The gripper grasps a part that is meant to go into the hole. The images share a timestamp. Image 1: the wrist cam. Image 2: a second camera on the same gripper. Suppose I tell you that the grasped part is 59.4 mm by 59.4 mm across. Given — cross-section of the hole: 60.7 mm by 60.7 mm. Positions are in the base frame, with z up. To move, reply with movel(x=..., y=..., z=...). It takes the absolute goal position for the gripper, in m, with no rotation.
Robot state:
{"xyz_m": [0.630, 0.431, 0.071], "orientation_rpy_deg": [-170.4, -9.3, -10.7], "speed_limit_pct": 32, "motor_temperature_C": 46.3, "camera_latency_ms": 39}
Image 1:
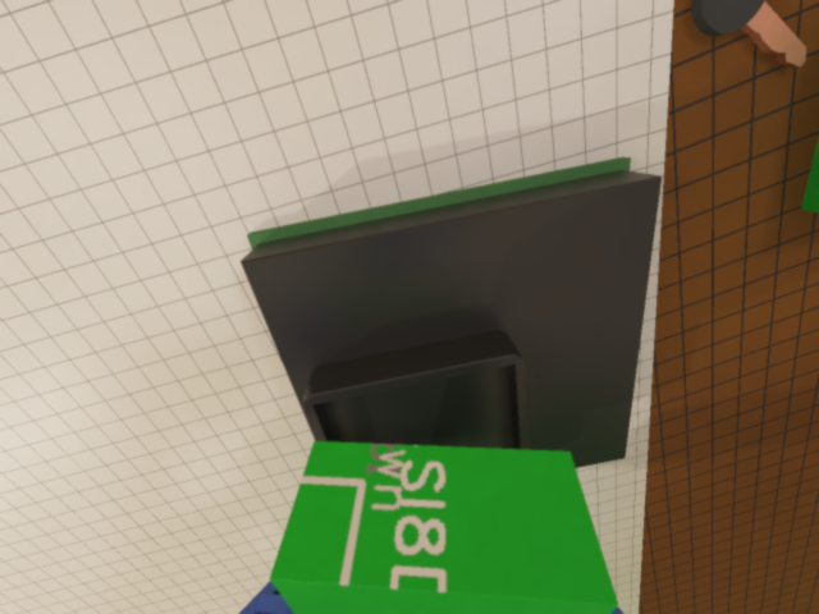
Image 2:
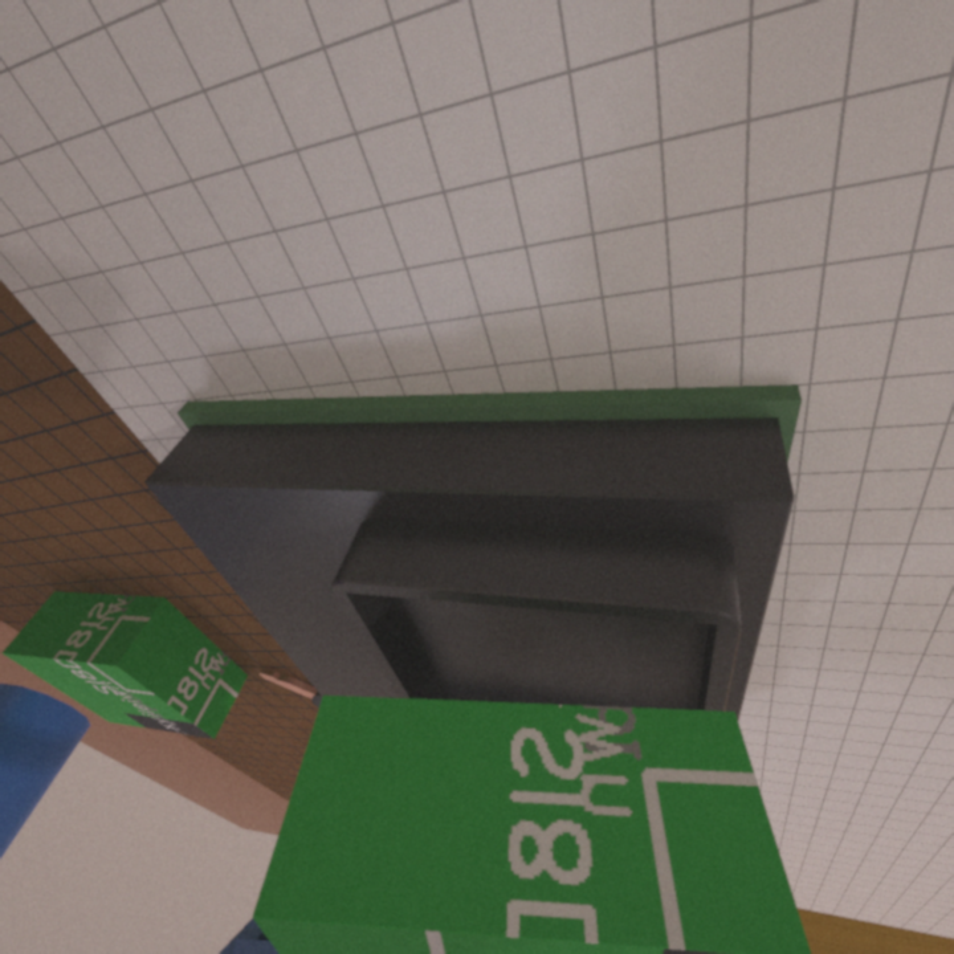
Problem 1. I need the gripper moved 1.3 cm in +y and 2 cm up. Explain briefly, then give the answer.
Now at [0.630, 0.431, 0.071]
Move by [0.000, 0.013, 0.020]
x: 0.630 + 0.000 = 0.630
y: 0.431 + 0.013 = 0.444
z: 0.071 + 0.020 = 0.091
Answer: movel(x=0.630, y=0.444, z=0.091)
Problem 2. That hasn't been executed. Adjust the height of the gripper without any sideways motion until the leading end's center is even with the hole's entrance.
movel(x=0.630, y=0.431, z=0.052)
